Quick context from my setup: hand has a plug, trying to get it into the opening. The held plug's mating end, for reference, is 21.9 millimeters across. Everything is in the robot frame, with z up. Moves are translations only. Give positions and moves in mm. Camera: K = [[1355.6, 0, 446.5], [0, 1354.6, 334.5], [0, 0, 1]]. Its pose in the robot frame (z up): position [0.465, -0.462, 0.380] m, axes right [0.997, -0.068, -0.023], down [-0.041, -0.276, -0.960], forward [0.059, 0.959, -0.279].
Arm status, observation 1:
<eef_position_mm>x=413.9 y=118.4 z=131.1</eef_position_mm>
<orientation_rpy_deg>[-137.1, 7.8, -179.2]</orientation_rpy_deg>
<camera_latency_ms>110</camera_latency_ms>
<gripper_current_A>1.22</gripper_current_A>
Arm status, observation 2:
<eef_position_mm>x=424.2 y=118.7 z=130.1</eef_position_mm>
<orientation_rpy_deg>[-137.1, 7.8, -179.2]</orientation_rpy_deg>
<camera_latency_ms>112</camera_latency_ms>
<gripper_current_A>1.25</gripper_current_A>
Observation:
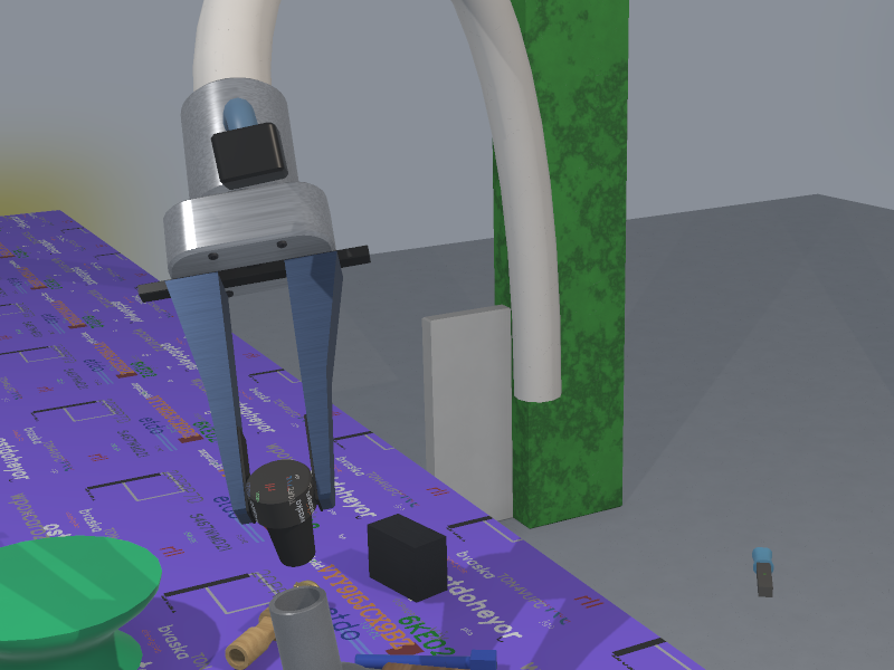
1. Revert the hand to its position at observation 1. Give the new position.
x=413.9 y=118.4 z=131.1
